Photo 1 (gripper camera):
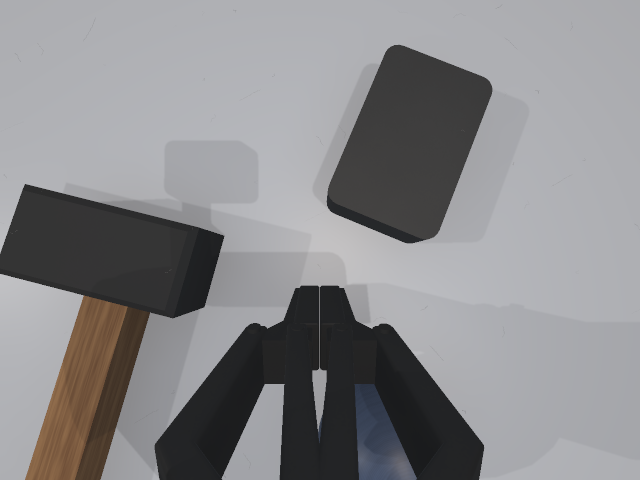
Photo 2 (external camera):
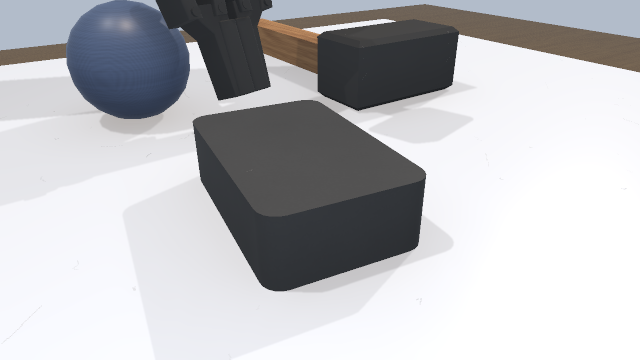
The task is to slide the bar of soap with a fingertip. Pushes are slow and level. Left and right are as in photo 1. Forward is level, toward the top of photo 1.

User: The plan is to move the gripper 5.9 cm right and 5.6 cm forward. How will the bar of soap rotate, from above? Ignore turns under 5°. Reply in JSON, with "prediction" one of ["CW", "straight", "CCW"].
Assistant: {"prediction": "CCW"}
